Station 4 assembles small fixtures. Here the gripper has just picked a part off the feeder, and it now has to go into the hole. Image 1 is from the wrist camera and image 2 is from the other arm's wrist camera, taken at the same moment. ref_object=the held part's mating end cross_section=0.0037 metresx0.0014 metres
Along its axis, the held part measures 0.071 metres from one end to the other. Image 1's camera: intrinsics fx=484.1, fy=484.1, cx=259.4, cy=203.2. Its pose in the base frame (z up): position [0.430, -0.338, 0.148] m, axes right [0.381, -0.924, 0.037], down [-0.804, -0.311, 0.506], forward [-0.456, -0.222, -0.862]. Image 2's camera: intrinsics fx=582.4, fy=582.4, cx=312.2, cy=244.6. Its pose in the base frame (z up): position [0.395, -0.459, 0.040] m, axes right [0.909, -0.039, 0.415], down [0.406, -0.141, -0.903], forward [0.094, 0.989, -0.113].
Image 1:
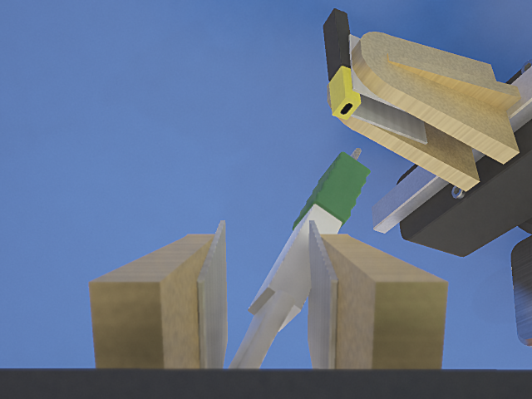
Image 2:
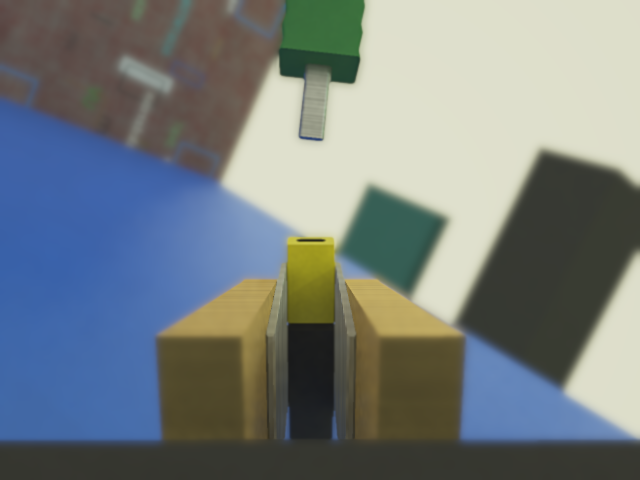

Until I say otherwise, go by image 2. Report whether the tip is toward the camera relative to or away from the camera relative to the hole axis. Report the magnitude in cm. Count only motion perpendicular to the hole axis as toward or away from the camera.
toward, 0.1 cm
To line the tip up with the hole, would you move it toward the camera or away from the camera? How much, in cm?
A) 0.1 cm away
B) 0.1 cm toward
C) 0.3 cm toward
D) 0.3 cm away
A
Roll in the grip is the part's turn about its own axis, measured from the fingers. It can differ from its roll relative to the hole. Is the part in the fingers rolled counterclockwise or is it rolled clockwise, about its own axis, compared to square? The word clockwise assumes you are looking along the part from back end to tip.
clockwise
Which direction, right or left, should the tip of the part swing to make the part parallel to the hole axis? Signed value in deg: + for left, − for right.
-6
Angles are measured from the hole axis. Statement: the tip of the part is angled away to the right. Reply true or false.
false
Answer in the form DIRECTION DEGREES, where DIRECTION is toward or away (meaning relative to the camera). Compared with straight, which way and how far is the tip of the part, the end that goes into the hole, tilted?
toward 29
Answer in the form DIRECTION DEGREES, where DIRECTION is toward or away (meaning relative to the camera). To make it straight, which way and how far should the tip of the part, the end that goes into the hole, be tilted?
away 29
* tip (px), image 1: (355, 153)
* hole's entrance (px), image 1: (346, 108)
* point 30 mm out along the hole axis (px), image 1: (359, 208)
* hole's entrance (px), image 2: (311, 240)
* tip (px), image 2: (310, 139)
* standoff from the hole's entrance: 1.4 cm
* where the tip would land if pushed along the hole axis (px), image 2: (311, 242)
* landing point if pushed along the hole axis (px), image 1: (350, 110)
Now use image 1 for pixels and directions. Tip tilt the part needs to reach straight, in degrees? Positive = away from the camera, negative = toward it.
-23°
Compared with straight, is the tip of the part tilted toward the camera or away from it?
The tip is tilted 23° away from the camera.
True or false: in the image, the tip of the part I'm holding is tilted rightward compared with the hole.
True
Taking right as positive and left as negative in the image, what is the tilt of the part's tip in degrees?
19°
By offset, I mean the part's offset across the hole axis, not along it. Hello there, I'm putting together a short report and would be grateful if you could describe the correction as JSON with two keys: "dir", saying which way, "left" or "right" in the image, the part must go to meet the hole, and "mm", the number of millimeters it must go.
{"dir": "left", "mm": 1}
